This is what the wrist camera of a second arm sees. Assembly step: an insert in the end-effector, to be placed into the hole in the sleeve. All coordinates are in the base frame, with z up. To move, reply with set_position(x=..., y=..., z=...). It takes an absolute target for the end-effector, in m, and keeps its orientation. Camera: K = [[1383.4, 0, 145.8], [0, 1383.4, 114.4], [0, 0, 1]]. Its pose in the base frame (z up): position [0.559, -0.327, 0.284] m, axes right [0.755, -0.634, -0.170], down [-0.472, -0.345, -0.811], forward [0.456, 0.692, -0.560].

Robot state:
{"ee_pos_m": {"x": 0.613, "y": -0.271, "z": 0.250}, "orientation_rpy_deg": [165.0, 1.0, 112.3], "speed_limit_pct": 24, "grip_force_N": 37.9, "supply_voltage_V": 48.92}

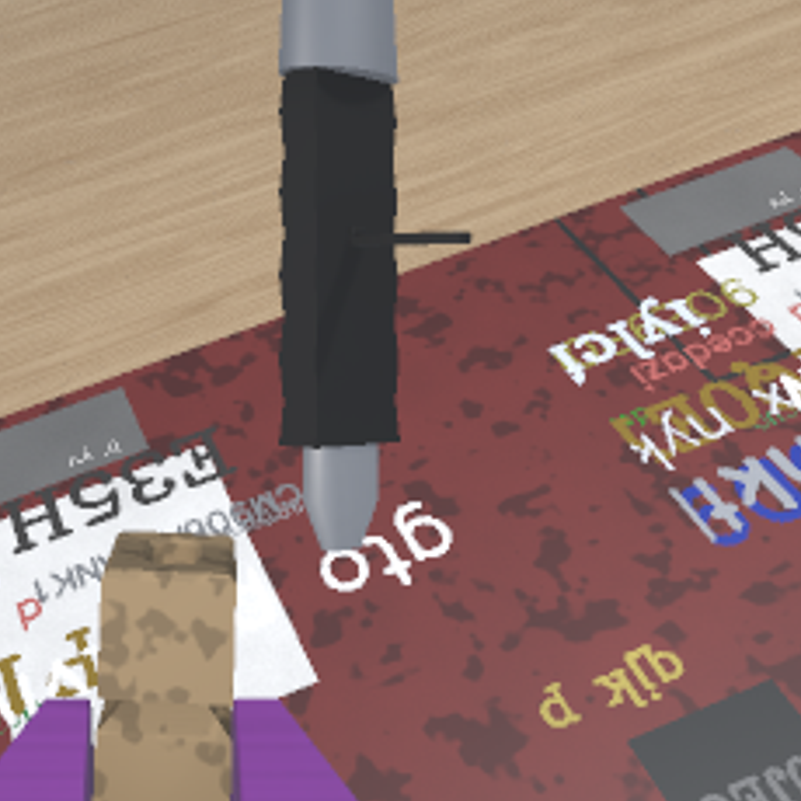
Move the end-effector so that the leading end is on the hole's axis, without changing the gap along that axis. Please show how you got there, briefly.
Now at {"x": 0.613, "y": -0.271, "z": 0.250}
Move by {"x": -0.005, "y": 0.008, "z": 0.000}
x: 0.613 - 0.005 = 0.608
y: -0.271 + 0.008 = -0.263
z: 0.250 + 0.000 = 0.250
=> set_position(x=0.608, y=-0.263, z=0.250)
